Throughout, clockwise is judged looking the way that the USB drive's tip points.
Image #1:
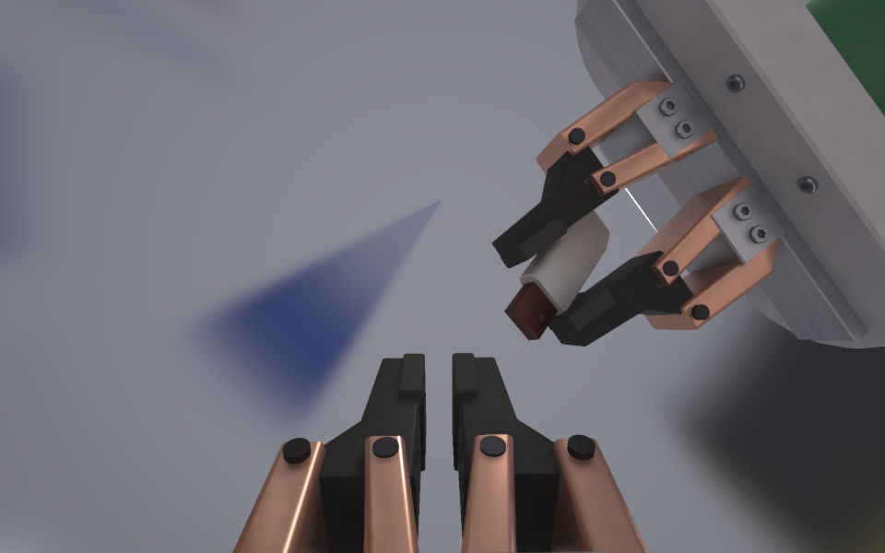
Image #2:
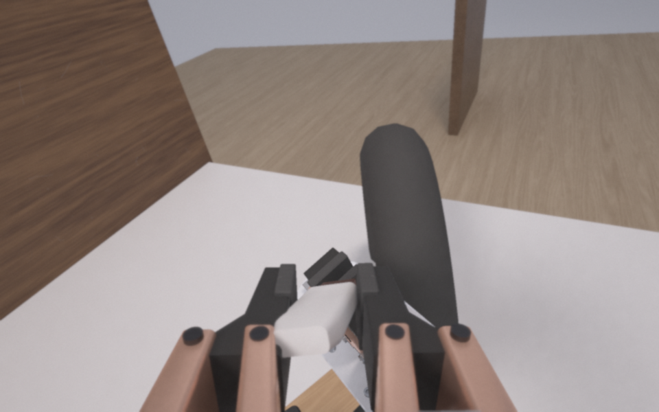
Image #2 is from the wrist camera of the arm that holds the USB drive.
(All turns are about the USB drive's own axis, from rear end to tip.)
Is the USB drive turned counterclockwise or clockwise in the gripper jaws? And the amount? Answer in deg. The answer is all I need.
10° counterclockwise

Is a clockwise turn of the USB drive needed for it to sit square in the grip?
Yes
